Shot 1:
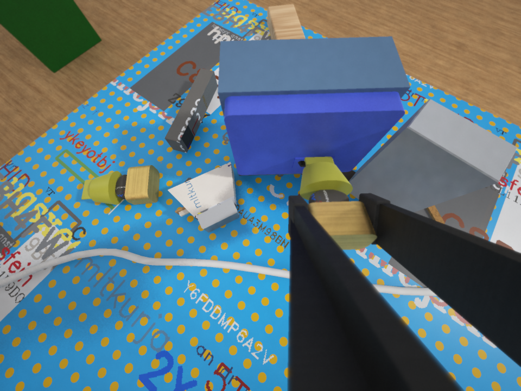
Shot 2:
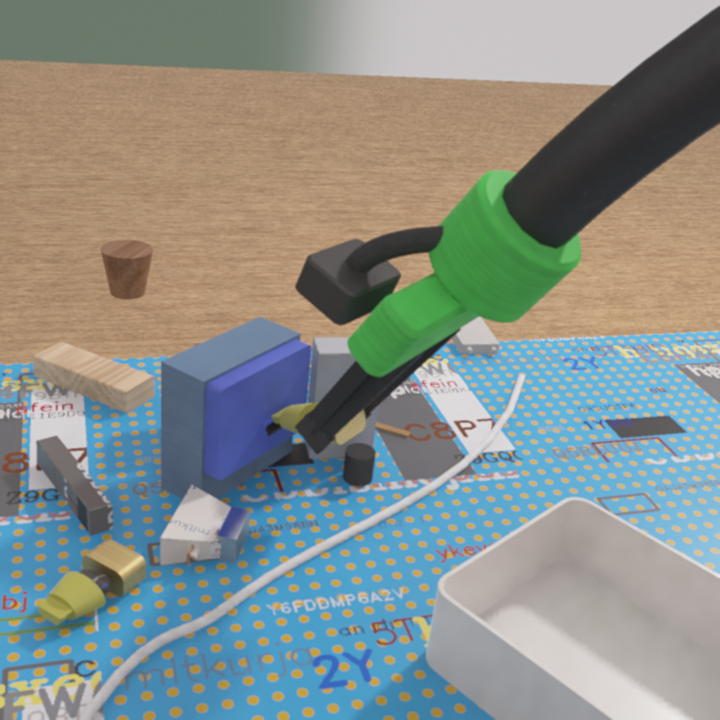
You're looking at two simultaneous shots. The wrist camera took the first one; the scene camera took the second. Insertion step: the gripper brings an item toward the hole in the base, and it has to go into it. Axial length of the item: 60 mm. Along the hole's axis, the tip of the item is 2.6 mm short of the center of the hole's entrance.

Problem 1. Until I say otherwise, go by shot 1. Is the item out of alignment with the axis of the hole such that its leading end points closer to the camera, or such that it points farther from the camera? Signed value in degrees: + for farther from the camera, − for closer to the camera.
17
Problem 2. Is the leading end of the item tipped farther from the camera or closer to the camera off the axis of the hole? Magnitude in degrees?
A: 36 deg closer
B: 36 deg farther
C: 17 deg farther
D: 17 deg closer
C
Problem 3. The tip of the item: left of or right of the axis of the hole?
right
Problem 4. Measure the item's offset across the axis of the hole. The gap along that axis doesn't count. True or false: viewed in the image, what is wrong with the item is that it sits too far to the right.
True
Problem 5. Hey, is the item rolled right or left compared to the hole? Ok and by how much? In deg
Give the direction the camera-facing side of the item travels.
0 deg
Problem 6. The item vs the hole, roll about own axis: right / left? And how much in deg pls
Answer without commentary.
0 deg
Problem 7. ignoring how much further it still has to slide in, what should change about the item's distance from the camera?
make it farther
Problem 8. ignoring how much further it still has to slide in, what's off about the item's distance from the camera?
it's too close
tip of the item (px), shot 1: [317, 160]
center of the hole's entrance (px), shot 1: [312, 163]
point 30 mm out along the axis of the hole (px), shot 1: [317, 202]
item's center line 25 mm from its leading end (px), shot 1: [325, 188]
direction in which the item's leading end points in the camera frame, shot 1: [-0.02, -0.80, 0.60]
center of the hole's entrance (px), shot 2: [275, 426]
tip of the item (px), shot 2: [280, 415]
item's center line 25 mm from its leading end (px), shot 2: [308, 418]
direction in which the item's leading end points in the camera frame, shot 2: [-0.80, -0.06, 0.60]
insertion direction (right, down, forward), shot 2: [-0.81, -0.34, 0.48]
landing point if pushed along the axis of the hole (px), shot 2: [277, 414]
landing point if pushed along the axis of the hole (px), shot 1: [316, 156]
